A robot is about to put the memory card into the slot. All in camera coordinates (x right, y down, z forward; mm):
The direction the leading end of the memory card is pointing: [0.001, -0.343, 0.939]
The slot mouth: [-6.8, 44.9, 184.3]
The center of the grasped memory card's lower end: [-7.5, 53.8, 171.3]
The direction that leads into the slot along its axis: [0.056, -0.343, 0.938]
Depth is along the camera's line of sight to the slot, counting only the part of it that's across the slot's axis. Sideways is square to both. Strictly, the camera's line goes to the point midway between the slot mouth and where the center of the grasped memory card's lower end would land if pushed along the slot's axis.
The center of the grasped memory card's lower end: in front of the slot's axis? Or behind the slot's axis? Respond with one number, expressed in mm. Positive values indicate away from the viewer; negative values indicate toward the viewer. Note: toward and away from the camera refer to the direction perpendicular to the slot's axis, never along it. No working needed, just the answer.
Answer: 3.8
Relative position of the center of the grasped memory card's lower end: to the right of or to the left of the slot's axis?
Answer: Right
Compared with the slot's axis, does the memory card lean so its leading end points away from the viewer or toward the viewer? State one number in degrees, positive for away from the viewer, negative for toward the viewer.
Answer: 0
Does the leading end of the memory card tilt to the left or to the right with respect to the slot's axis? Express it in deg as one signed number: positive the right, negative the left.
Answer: -3
